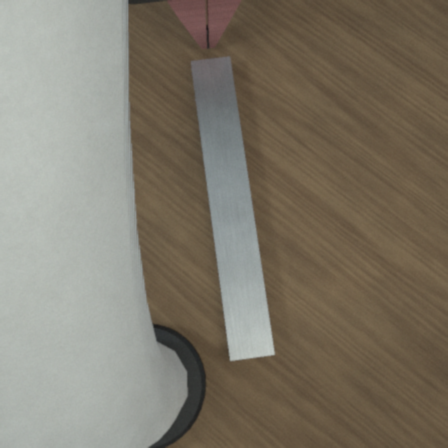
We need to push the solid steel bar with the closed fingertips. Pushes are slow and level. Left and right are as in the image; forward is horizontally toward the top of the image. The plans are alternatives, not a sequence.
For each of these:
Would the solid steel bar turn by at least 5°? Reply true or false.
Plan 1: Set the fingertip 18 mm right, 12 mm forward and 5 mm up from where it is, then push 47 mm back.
false
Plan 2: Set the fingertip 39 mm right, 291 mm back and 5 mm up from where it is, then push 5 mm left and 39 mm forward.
false
